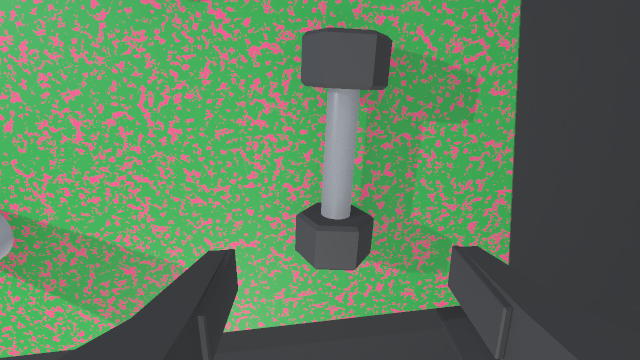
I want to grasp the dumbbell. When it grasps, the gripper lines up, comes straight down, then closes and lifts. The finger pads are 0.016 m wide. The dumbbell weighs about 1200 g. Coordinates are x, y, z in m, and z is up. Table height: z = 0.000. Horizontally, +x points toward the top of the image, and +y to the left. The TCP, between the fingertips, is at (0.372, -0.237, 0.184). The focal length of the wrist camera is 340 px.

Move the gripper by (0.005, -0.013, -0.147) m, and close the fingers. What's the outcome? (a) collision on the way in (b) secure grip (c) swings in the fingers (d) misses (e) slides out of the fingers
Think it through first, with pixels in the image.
Open fingertips: (294, 159) and (391, 158)
Their height above the table: 0.036 m
Way in: clear.
The fingers overlap it by 0.004 m from their tips.
They meet a corner or a slope.
That's too steep for friction to hold.
Answer: e

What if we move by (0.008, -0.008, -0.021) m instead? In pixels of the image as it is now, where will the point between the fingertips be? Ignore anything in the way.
(359, 221)

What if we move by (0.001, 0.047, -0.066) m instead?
(244, 201)

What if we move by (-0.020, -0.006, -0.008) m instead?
(357, 300)
